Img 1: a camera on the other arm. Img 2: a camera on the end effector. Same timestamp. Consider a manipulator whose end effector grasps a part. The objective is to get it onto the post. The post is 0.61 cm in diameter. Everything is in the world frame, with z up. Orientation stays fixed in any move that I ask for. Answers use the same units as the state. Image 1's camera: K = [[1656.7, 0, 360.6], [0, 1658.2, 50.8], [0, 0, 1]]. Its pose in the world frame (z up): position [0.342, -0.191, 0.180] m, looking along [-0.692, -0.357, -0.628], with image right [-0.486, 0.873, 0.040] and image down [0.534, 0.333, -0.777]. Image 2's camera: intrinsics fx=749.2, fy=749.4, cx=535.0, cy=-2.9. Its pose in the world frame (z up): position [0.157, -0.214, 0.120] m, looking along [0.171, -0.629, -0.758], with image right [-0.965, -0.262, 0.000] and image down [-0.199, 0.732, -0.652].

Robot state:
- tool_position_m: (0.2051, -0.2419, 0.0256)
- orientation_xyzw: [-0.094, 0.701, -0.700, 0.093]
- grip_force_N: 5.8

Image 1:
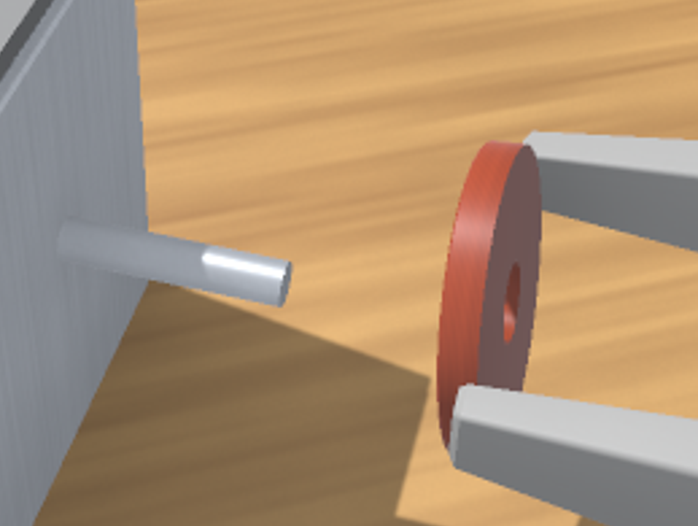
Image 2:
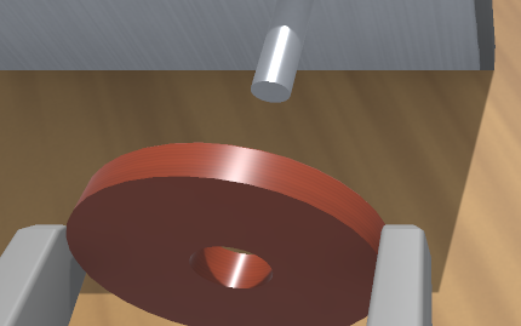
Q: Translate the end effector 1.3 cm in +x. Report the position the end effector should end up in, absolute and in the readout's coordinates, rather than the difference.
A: (0.2181, -0.2419, 0.0256)

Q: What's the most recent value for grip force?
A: 5.8 N

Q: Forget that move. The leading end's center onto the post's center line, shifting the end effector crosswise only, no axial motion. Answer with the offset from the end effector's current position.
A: (0.0024, 0.0007, -0.0022)
